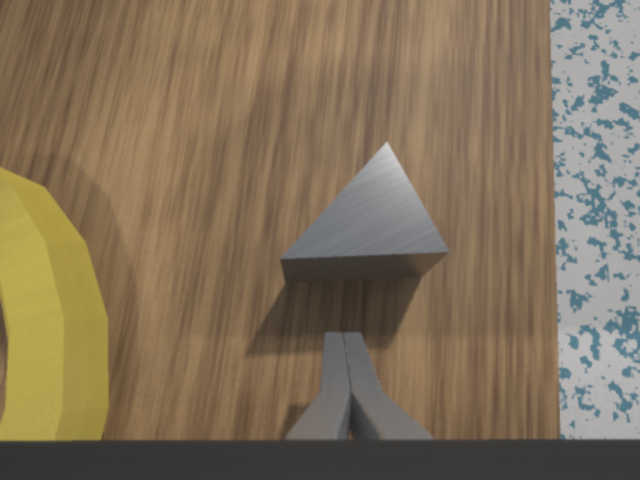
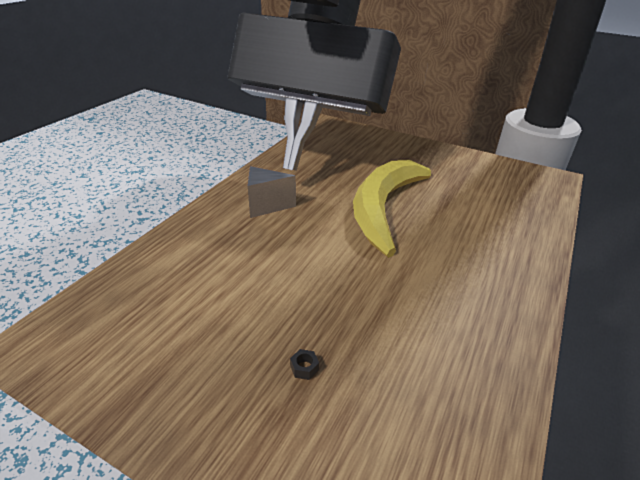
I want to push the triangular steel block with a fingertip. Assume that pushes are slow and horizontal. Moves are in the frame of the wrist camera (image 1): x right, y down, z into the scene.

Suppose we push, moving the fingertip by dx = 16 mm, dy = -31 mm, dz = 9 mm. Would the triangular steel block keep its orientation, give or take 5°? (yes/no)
no

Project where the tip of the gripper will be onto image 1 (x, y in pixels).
(394, 241)

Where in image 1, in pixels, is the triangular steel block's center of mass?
(365, 233)

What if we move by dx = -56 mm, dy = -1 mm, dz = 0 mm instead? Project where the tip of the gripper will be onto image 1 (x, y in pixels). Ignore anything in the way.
(141, 346)

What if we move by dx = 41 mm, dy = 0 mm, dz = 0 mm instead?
(491, 350)

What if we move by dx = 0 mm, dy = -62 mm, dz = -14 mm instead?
(344, 113)
